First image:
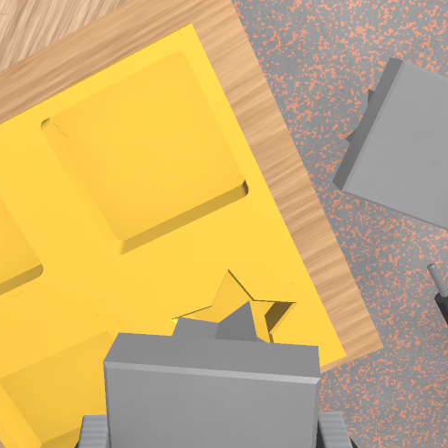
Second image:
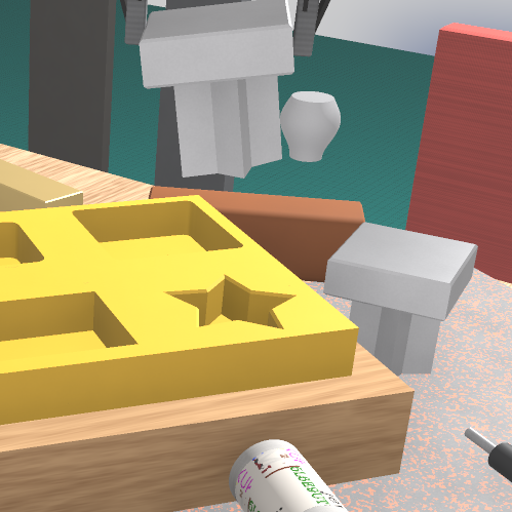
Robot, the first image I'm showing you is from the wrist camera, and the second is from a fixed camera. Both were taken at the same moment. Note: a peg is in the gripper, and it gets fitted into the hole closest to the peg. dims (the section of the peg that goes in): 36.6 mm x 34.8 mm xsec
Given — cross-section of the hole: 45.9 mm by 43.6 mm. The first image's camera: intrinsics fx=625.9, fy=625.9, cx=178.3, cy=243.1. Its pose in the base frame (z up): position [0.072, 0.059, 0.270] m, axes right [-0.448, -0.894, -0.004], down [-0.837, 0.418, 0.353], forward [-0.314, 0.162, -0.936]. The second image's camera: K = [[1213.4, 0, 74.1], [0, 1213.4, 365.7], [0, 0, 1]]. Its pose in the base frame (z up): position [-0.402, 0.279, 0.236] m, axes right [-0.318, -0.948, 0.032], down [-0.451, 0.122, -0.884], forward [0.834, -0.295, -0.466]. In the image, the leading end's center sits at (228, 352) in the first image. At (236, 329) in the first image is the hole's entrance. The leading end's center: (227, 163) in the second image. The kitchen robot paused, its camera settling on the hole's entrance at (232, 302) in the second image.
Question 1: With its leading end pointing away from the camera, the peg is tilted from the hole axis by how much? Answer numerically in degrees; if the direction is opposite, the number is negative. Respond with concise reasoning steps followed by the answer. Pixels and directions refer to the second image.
If it were straight, the peg would be seen about 72° from end-on
It's seen about 73° from end-on
Its back end leans 73 - 72 = 1° farther from the camera, so its leading end points closer to the camera
Answer: -1
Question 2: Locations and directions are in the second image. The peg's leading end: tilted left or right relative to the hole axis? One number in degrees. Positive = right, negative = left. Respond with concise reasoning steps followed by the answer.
Leading end at (227, 163)
50 mm back along its center line: (216, 21)
If it were straight, that would be at (240, 21)
The difference has a component of 24.3 px left
At about 2.97 px/mm, that's 24.3 / 2.97 = 8.2 mm
Its back end leans asin(8.2 / 50) = 9° that way, so its leading end points right
Answer: 9
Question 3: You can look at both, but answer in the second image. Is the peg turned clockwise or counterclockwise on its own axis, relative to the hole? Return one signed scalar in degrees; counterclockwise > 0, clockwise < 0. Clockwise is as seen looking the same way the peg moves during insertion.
-26
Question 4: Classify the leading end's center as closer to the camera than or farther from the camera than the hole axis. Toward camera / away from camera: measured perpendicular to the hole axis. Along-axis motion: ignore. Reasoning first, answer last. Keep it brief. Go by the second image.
The second image: leading end at (227, 163), hole at (232, 302)
The first image: leading end at (228, 352), hole at (236, 329)
Let g be the gap along the axis, d the offset away from the second image's camera, and s the offset to the right in the second image
s ≈ -6.7 mm
In the second image it looks 49.1 mm out along the axis: 0.91 g + 0.41 d = 49.1
In the first image it looks 6.7 mm out along the axis: 0.48 g - 0.86 d + 0.16 s = 6.7
Solving: g = 46.4 mm, d = 16.8 mm
Answer: farther
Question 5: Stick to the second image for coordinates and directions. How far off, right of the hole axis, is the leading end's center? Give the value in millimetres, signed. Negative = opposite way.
-6.7
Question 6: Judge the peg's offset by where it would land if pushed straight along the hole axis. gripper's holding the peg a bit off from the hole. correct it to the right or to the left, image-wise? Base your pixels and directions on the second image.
to the right
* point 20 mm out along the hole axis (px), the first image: (240, 355)
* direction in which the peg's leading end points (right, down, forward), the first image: [0.17, -0.34, 0.92]
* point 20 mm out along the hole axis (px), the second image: (238, 251)
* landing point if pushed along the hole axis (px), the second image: (216, 282)
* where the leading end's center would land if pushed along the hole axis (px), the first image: (220, 289)
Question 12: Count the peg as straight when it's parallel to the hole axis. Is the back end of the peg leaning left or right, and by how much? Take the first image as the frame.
Left, 9°
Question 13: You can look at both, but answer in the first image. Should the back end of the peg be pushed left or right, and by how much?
Right, 9°
